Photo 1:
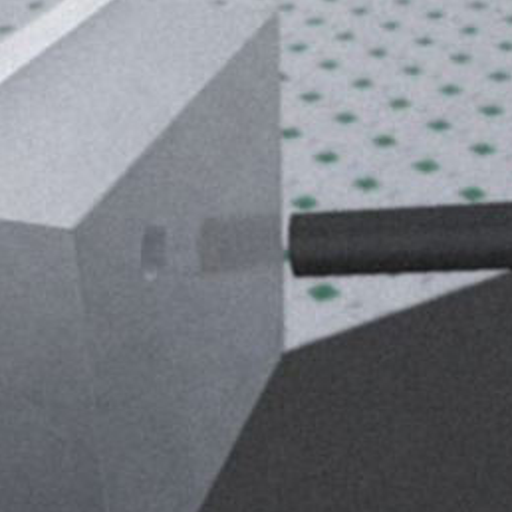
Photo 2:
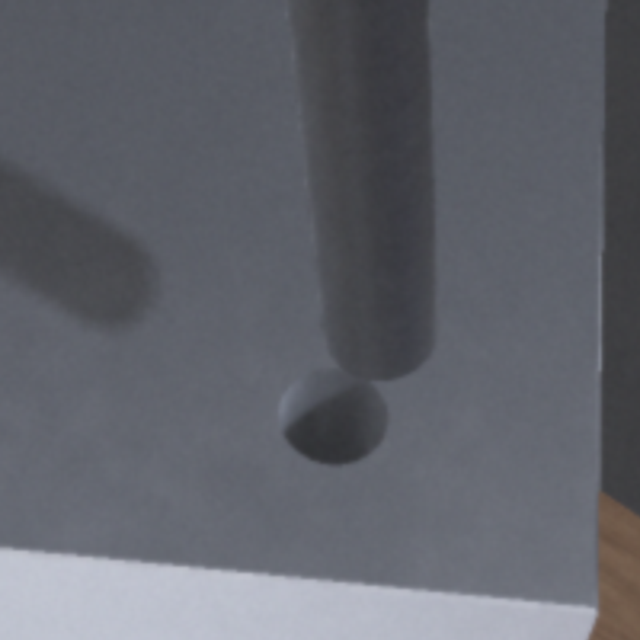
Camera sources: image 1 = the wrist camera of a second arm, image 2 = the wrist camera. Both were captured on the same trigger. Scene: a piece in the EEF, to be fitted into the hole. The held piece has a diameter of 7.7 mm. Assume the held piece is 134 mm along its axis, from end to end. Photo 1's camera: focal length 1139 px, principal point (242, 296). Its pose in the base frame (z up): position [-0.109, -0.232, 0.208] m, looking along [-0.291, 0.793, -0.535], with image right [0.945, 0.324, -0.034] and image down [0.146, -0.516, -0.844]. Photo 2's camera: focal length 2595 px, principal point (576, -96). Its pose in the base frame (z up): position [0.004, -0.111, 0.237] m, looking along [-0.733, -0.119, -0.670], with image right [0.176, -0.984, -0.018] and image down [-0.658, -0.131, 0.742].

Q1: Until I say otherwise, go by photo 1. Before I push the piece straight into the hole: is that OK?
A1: No. Swing the piece's tail end 10° down in the image and 3° towards the camera, pivoting on its tip. Move the piece 3 mm down in the image and 3 mm away from the camera. Then guide it straight in.
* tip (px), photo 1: (294, 245)
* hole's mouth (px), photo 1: (153, 248)
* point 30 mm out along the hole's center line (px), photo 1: (391, 282)
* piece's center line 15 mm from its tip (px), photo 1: (424, 239)
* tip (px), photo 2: (380, 328)
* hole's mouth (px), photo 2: (333, 416)
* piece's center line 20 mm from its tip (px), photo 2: (370, 182)
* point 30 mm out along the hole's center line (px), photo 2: (383, 176)
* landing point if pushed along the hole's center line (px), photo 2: (349, 468)
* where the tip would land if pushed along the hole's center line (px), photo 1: (146, 225)
